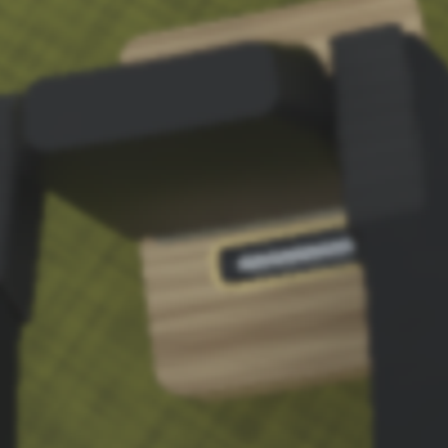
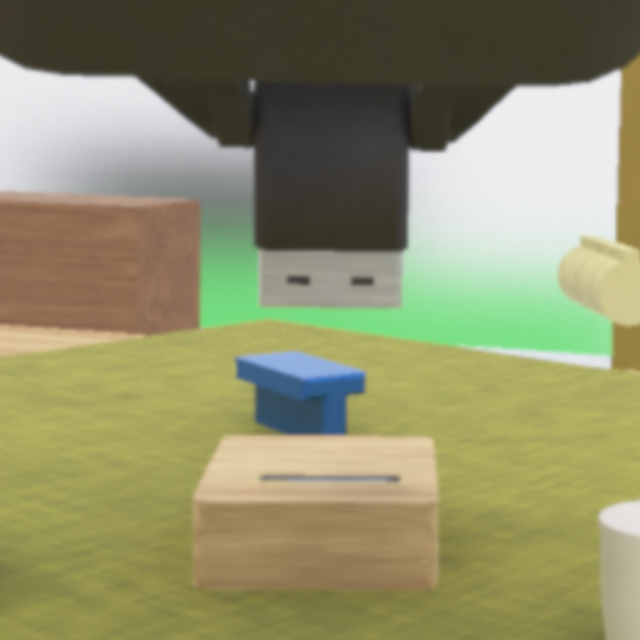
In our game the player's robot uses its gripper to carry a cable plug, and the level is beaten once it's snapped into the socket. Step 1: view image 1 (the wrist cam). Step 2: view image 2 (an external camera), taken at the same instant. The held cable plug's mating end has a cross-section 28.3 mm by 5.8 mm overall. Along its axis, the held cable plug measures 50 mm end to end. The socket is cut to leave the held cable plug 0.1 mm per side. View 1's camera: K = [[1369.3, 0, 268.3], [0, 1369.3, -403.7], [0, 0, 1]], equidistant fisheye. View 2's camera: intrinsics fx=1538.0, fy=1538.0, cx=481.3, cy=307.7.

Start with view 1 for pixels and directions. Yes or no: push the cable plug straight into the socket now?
Yes. It's lined up and straight, so slide it straight in.
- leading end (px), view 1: (263, 206)
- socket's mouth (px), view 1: (314, 250)
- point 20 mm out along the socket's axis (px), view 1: (287, 227)
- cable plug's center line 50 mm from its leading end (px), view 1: (147, 96)
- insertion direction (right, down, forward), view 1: [0.20, 0.59, 0.78]
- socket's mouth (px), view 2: (330, 478)
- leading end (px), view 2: (330, 306)
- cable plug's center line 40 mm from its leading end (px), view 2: (332, 103)
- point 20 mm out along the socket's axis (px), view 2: (330, 380)
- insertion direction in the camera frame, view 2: [-0.02, 0.99, 0.14]
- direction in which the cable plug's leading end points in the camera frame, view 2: [-0.02, 0.99, 0.14]
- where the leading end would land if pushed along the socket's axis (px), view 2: (329, 478)
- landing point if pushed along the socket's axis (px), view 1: (313, 251)

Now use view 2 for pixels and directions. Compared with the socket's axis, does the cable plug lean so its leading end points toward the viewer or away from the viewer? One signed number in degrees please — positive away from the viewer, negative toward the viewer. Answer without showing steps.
0
